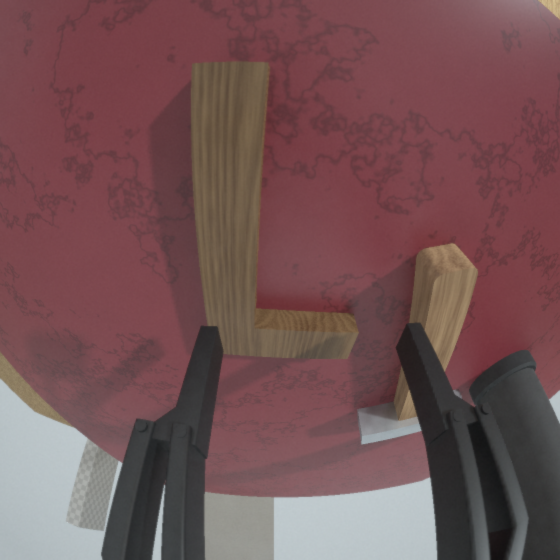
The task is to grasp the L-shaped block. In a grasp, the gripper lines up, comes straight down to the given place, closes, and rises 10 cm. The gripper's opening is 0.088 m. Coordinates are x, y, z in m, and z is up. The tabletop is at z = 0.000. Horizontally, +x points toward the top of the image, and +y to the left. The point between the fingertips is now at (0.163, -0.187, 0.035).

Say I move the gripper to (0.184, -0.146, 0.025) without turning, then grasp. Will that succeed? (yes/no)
no
